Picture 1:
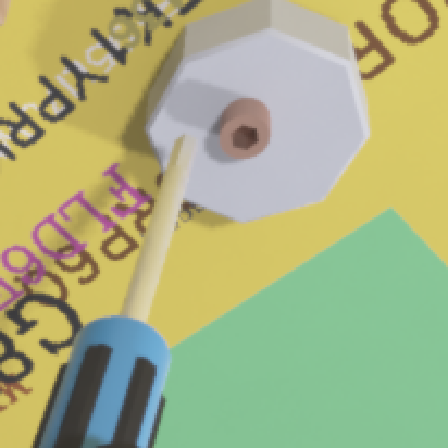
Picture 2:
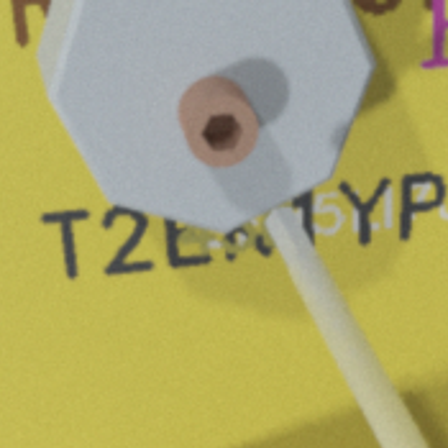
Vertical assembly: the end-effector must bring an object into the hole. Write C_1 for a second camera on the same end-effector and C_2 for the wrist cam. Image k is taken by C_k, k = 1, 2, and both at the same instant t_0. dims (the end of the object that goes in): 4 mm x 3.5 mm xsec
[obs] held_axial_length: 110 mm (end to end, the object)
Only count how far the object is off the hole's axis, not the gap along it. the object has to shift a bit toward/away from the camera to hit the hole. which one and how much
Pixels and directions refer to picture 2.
toward, 10 mm

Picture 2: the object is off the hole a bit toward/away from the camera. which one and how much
away, 10 mm

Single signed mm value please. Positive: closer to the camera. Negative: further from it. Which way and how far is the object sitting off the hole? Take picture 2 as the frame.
-10

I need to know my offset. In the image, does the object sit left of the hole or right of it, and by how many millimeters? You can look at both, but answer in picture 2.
Right of it, 2 mm

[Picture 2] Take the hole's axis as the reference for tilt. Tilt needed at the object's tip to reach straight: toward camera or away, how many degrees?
Away, 6.1°

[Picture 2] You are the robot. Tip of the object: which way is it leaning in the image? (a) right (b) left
b
